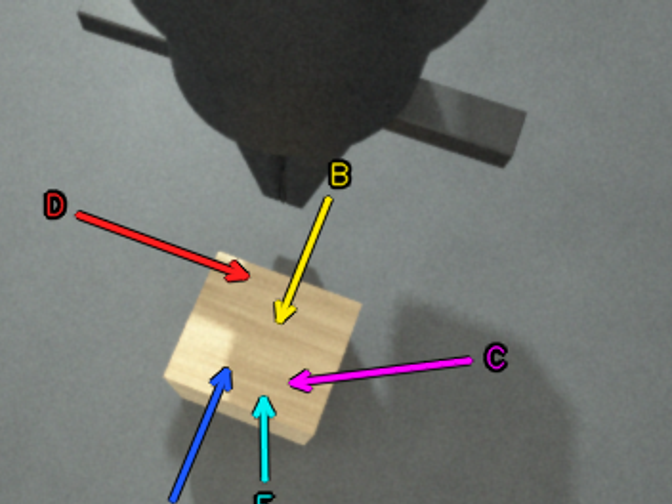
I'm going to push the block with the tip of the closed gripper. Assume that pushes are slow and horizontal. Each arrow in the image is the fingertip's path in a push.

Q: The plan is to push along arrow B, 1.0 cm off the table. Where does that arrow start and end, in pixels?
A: From (328, 199) to (279, 320)

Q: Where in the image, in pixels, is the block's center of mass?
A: (263, 354)

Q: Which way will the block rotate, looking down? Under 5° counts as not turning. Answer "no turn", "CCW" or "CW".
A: no turn
